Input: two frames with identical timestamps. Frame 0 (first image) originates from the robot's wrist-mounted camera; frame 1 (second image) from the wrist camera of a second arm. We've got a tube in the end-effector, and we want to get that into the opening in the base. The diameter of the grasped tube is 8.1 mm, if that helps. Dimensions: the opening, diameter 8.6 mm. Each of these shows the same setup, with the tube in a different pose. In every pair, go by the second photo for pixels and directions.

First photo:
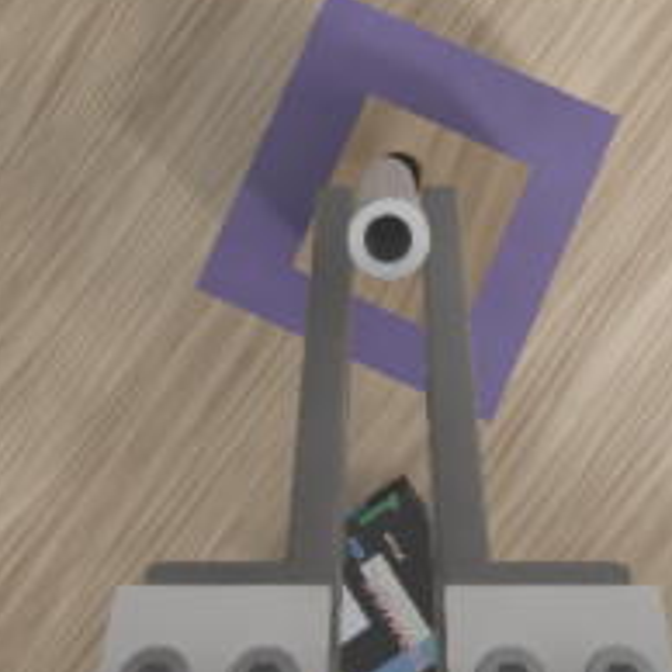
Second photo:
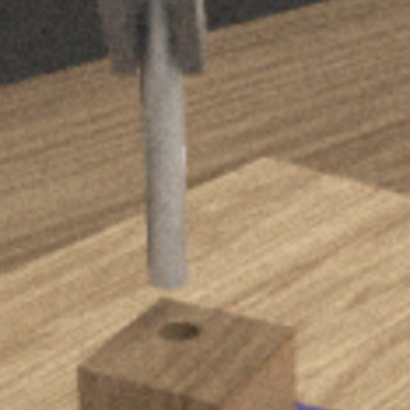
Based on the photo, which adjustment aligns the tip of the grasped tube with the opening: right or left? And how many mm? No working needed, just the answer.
1.6 mm right
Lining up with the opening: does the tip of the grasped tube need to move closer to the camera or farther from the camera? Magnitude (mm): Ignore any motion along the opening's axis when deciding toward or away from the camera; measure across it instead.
0.1 mm closer
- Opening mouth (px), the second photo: (178, 329)

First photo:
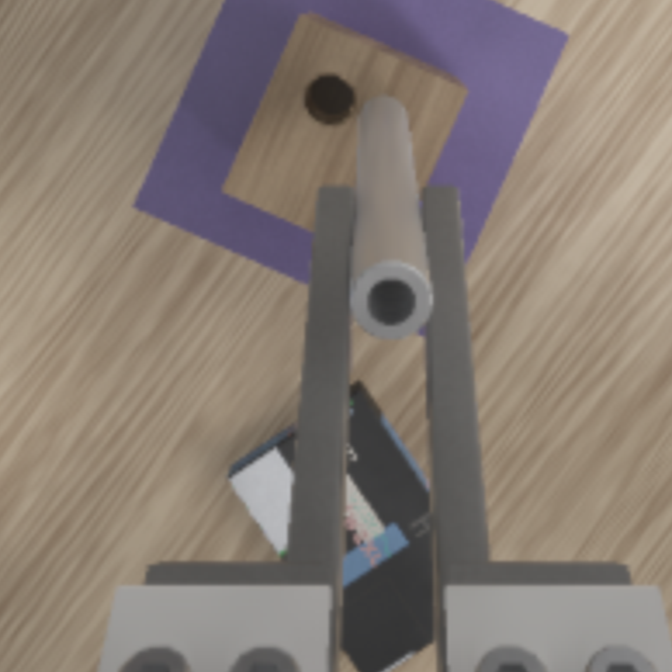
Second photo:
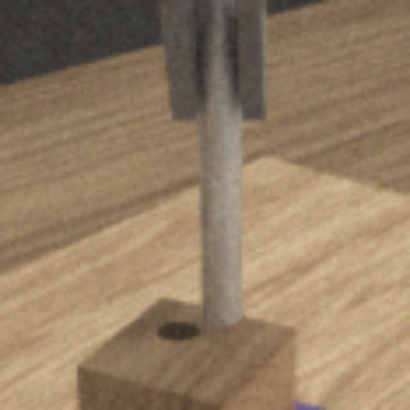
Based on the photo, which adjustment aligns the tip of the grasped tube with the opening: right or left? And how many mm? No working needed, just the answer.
9.0 mm left
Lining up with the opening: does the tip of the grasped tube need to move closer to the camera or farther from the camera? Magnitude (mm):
3.6 mm farther
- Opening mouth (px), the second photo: (178, 329)

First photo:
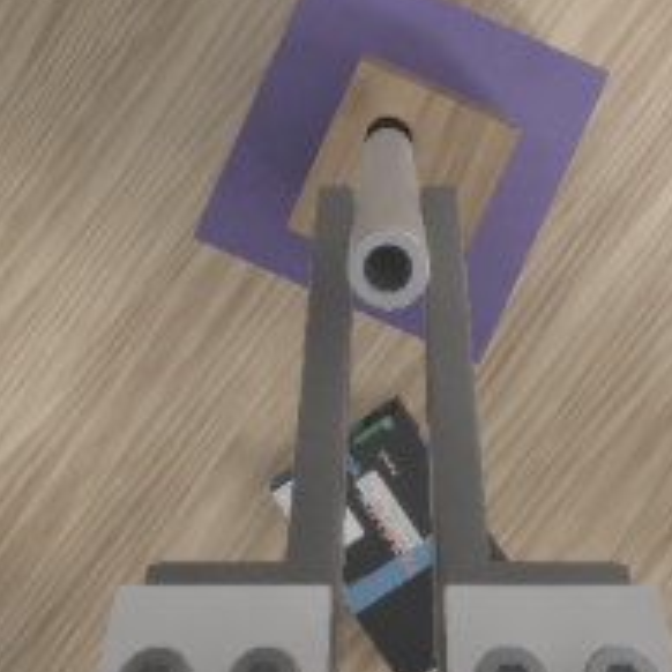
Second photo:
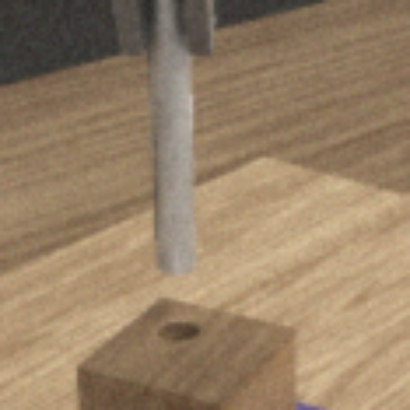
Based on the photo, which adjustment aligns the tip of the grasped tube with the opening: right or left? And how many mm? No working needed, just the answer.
0.0 mm
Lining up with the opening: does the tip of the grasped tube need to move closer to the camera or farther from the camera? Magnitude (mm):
0.0 mm
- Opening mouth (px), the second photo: (178, 329)

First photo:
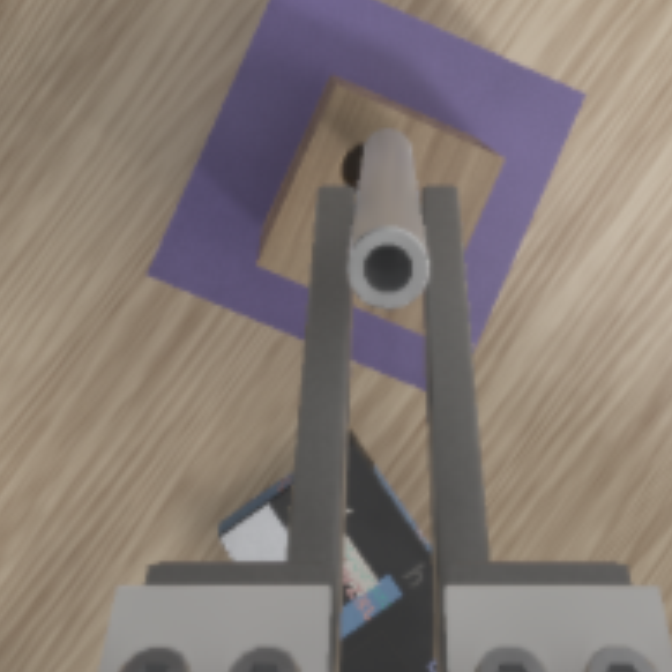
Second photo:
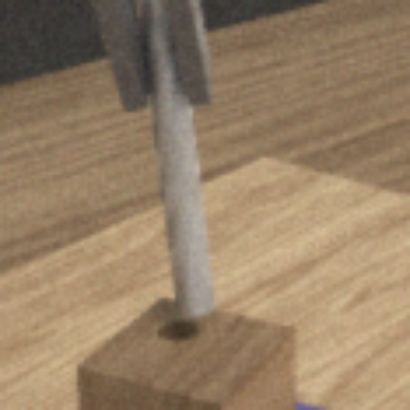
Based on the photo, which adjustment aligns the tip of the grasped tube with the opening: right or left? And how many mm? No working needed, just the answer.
3.8 mm left
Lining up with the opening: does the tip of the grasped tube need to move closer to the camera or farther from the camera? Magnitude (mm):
3.1 mm closer
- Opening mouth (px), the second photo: (178, 329)
